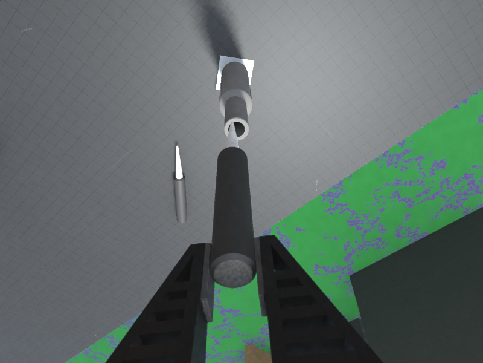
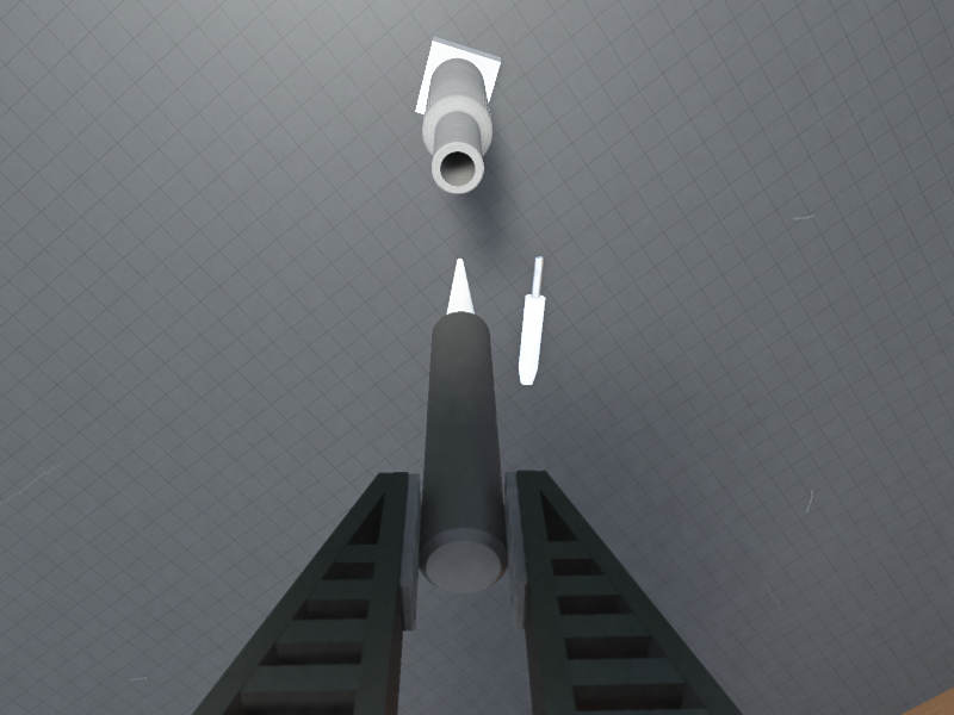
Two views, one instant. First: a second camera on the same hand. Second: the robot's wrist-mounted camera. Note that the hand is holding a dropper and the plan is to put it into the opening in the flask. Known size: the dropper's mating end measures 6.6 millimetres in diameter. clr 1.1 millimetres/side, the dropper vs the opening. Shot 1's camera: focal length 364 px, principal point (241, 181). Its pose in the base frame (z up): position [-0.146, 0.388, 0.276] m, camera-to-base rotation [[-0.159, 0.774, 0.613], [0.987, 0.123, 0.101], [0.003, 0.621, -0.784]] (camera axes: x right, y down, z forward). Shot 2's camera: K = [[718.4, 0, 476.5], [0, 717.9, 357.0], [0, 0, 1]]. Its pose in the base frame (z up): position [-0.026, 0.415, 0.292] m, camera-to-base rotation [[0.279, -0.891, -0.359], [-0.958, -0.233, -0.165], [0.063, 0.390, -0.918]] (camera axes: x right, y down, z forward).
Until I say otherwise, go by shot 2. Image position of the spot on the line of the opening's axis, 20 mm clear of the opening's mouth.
(457, 194)

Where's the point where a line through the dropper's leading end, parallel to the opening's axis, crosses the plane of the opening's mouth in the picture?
(459, 222)

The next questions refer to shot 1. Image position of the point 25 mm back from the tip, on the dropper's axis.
(232, 147)

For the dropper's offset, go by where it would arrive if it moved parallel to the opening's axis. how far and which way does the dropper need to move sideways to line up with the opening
2.0 mm right

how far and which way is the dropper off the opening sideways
2.0 mm left

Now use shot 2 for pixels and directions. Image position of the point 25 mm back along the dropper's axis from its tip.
(460, 311)

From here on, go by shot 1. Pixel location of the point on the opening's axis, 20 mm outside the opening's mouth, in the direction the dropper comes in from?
(237, 145)

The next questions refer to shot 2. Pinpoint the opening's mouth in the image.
(457, 169)

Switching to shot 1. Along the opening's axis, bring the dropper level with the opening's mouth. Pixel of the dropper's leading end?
(232, 104)

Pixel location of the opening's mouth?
(236, 129)

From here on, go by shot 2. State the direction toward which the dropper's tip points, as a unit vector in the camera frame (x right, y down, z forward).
[-0.02, -0.51, 0.86]

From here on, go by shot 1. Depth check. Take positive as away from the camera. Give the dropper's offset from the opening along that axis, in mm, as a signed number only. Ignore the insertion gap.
-13.6

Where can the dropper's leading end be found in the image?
(232, 123)

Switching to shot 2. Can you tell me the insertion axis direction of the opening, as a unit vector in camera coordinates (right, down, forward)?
[-0.02, -0.51, 0.86]

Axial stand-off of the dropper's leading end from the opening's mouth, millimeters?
25.7 mm

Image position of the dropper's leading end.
(460, 261)
